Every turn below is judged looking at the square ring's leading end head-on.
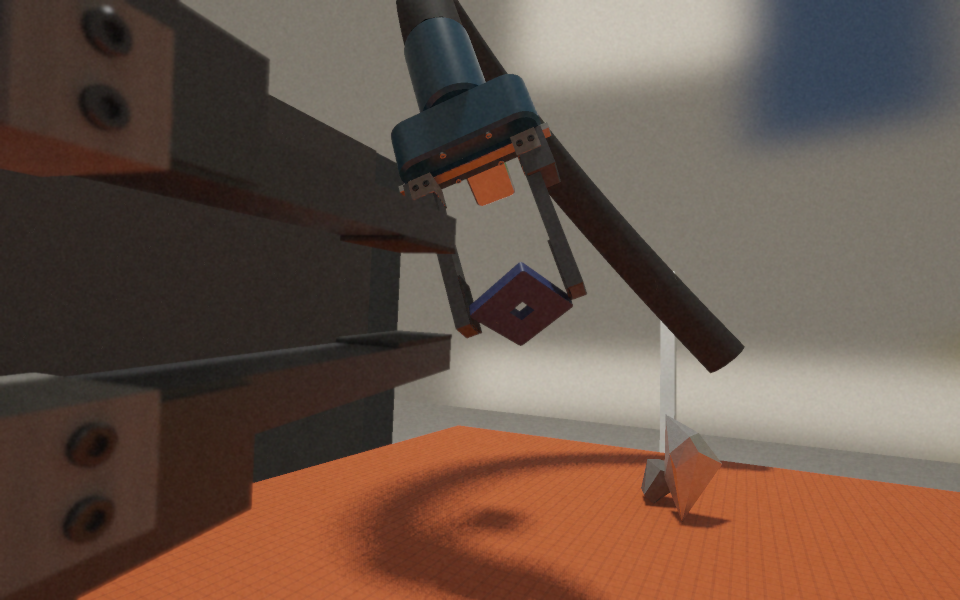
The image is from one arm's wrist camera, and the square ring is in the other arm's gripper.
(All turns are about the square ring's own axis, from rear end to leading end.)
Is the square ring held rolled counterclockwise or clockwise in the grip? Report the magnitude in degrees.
25° counterclockwise
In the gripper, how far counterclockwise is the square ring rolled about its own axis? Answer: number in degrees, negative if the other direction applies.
25
